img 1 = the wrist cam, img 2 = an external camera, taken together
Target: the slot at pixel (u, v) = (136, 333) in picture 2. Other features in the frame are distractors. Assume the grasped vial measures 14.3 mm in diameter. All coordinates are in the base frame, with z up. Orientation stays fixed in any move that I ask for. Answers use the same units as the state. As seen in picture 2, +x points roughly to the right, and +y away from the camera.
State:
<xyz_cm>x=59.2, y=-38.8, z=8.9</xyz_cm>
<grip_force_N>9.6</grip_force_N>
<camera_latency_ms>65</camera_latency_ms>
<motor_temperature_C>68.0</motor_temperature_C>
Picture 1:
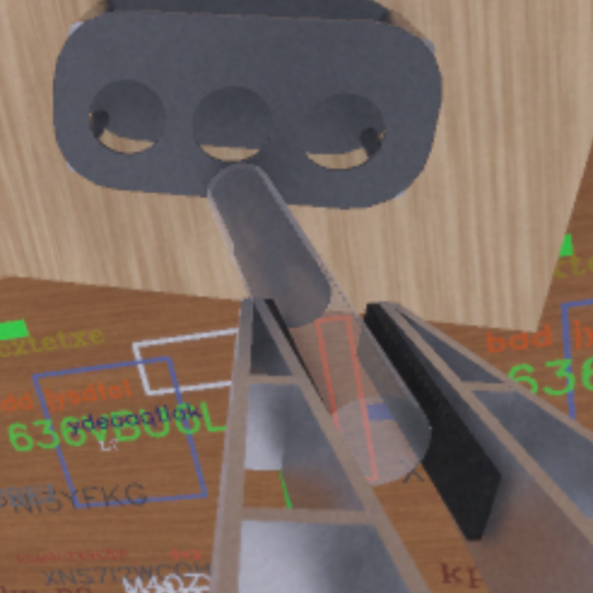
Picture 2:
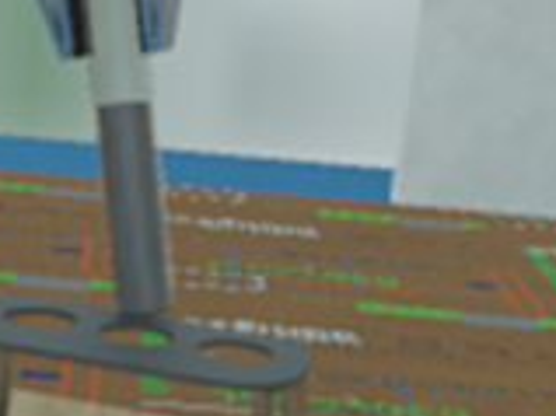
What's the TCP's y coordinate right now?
-38.8 cm
